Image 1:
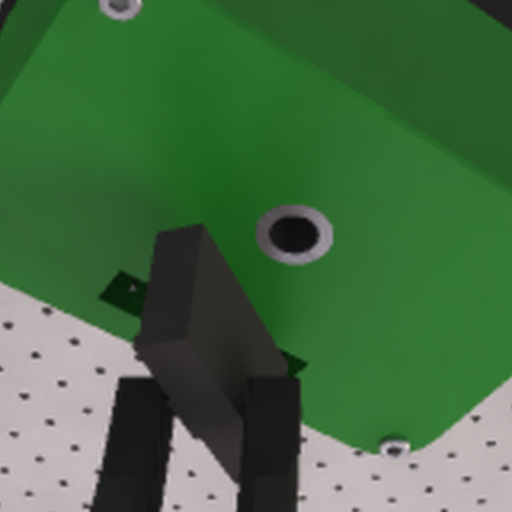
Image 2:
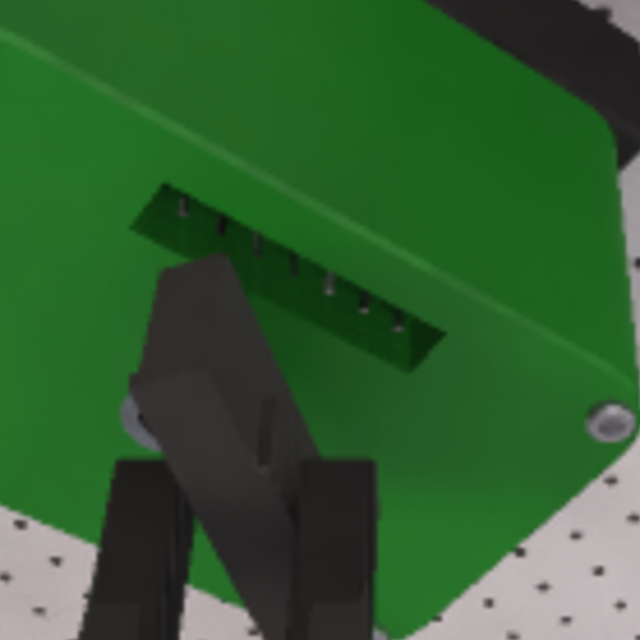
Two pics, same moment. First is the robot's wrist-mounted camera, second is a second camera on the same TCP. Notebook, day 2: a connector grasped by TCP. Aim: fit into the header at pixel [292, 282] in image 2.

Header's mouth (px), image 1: (205, 331)
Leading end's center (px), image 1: (226, 300)
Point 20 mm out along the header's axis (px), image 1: (192, 433)
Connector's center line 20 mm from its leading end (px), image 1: (212, 418)
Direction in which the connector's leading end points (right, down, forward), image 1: [0.01, -0.78, 0.62]
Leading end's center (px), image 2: (254, 387)
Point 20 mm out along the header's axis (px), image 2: (277, 428)
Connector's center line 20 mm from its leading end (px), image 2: (239, 518)
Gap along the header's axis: 4.2 mm
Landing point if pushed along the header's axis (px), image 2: (258, 359)
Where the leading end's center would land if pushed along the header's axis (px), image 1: (228, 280)
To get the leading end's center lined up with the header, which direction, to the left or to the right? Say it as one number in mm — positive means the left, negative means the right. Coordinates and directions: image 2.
-2.6
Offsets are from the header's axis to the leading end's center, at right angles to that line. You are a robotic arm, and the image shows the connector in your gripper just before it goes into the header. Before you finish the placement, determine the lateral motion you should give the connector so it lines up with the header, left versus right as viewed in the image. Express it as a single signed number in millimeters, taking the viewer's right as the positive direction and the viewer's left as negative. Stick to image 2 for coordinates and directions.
+2.6 mm
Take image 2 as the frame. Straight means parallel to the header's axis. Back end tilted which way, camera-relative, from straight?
Toward the camera.
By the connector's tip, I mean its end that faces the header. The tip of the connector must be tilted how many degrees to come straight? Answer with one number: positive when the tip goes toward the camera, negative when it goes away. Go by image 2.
+8°
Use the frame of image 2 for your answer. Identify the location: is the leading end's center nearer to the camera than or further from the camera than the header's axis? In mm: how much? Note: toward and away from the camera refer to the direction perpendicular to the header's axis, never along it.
Further, 10.9 mm
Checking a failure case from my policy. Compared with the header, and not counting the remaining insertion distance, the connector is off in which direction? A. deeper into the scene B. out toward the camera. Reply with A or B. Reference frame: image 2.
A
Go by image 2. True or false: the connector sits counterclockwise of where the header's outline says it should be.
False.
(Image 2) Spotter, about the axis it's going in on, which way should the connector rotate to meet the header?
Counterclockwise
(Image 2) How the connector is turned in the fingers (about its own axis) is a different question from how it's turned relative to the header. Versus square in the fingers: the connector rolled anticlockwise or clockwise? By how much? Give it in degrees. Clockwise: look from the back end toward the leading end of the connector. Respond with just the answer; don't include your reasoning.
Anticlockwise, 18°
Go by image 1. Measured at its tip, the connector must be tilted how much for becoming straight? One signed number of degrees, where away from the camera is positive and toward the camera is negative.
+8°
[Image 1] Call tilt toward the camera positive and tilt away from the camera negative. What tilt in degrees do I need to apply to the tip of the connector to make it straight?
-8°
